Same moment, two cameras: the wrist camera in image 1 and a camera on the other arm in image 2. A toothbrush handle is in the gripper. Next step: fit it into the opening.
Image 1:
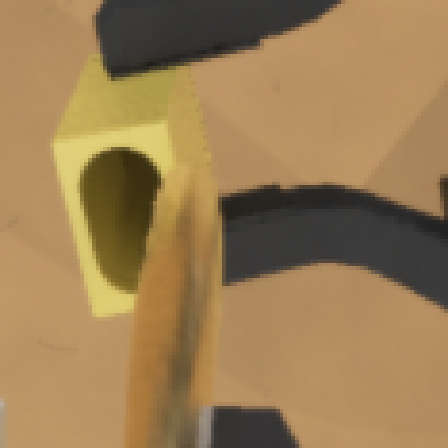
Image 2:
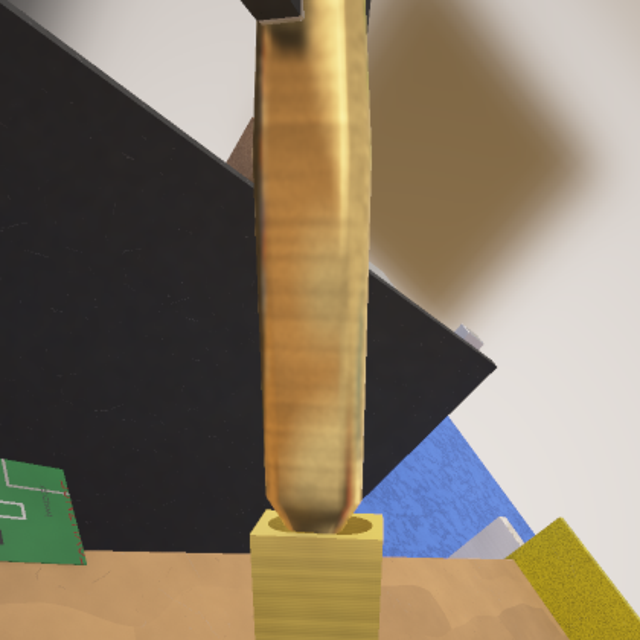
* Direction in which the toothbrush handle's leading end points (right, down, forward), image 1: [-0.04, -0.38, 0.92]
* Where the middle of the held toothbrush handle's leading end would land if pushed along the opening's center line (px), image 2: (314, 539)
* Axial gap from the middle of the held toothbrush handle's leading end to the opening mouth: 1 mm
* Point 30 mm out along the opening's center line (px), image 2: (320, 274)
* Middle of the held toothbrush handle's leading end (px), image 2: (314, 528)
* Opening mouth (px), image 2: (320, 523)

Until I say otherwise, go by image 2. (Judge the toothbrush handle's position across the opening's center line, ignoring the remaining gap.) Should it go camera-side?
No.
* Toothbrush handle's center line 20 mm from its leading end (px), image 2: (313, 355)

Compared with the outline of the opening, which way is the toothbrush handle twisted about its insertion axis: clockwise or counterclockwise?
It's twisted clockwise.

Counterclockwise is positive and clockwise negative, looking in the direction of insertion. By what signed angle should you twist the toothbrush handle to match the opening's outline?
+7°

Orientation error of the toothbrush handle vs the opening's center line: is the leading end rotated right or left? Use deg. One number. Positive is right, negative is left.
0
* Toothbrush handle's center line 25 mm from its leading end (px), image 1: (180, 303)
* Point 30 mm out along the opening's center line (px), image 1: (101, 330)
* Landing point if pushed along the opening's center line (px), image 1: (194, 211)
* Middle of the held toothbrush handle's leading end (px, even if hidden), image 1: (193, 215)
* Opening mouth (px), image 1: (129, 221)

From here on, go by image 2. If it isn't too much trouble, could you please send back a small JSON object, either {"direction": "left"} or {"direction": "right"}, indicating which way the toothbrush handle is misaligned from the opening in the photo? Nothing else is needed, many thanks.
{"direction": "left"}

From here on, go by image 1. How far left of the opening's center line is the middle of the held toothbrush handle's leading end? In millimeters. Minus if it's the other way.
-6
